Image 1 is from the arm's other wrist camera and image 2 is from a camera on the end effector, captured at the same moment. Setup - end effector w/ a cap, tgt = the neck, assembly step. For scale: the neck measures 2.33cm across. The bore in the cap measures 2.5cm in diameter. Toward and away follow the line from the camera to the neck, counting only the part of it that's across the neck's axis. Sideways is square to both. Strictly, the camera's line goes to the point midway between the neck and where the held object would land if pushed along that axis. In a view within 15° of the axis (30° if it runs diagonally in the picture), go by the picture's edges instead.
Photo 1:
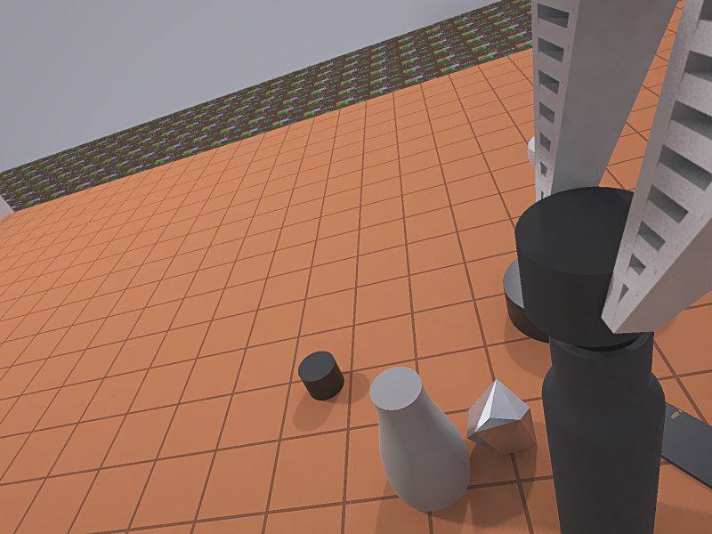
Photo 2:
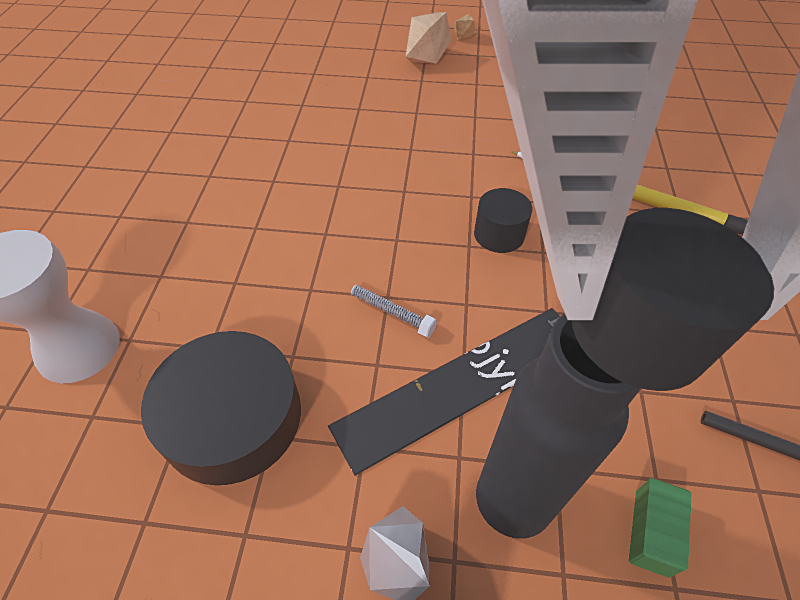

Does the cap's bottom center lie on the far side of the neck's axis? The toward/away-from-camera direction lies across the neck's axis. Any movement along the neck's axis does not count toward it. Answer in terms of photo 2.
no
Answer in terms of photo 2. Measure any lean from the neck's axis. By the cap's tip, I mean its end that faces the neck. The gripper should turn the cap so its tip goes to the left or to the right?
So the tip goes to the right.
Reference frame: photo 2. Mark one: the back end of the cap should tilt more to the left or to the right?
left
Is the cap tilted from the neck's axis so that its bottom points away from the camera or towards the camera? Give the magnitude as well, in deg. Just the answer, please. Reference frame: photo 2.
towards, 2°
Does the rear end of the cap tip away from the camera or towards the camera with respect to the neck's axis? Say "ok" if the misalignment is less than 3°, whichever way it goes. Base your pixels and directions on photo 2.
ok
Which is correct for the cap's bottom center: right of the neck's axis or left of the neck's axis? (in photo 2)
right
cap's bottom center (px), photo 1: x=587, y=299
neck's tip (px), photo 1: x=598, y=322
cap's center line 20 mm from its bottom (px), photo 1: x=587, y=231
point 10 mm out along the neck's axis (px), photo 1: x=597, y=291
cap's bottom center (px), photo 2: x=638, y=331
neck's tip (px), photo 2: x=602, y=346
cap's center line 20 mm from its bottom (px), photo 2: x=687, y=267
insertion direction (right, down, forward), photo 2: [0.00, 0.60, 0.80]
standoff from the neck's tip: 11 mm
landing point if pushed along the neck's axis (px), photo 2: x=619, y=359
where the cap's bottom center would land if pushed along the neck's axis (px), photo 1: x=589, y=334
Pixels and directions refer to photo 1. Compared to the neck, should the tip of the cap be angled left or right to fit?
Right.
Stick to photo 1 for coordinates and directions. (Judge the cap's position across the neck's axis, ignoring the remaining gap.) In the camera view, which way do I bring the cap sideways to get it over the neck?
To the right
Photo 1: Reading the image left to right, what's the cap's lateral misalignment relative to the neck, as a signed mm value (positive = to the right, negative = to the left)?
-2 mm
